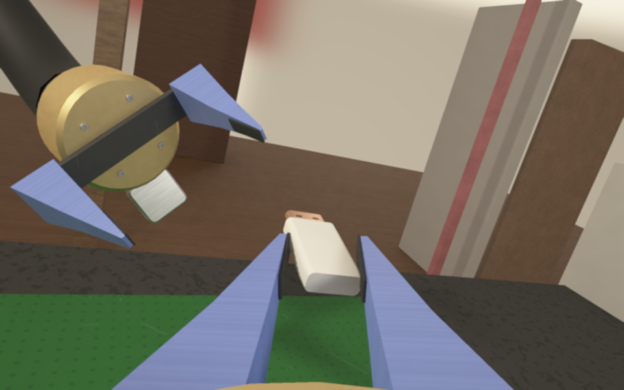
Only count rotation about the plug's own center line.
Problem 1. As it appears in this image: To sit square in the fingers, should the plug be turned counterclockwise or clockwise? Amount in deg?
15° counterclockwise

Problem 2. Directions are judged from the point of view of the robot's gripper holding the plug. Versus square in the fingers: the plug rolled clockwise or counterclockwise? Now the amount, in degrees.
15° clockwise

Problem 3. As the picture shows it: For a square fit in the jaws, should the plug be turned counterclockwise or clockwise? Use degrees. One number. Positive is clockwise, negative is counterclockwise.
-15
